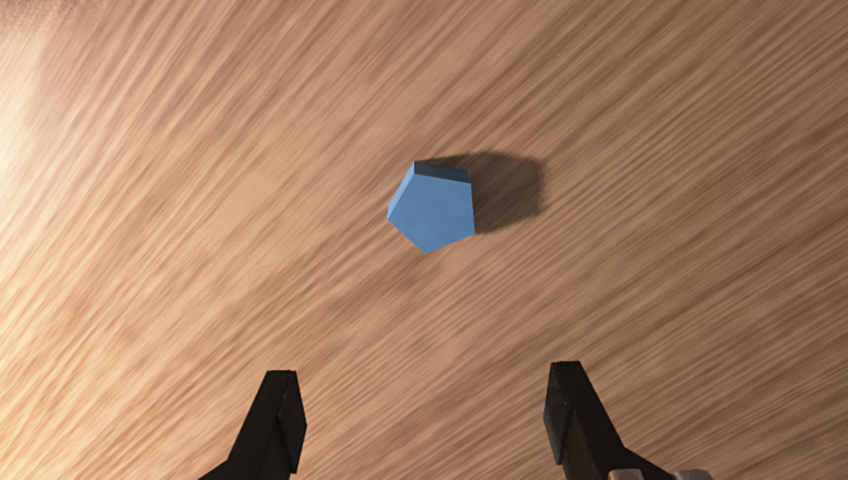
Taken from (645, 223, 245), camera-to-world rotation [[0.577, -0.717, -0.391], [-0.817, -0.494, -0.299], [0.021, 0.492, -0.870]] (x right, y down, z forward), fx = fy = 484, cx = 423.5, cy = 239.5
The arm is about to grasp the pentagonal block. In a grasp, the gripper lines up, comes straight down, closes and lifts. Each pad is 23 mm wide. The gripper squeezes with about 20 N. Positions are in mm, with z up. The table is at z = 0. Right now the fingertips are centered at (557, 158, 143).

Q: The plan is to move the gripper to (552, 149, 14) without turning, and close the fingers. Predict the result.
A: It's held firmly, and lifts cleanly.

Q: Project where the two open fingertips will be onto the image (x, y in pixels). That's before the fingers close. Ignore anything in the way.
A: (360, 222) and (494, 218)

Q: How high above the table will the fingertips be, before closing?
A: 14 mm
